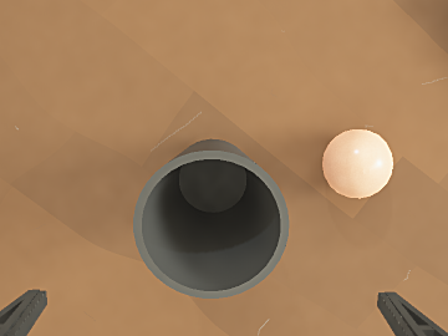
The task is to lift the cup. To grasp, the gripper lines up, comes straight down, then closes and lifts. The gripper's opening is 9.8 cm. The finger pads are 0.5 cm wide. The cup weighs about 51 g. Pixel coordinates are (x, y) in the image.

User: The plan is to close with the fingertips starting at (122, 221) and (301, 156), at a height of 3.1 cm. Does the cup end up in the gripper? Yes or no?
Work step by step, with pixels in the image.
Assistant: Way in: clear.
The fingers overlap it by 5.8 cm from their tips.
Width at the pads: 5.9 cm
Once gripped, the pads press on it head-on.
Weight: about 51 g
Center of mass: (212, 198), 0.2 cm horizontally from the middle of where it's gripped
The pads can hold that.
Answer: Yes
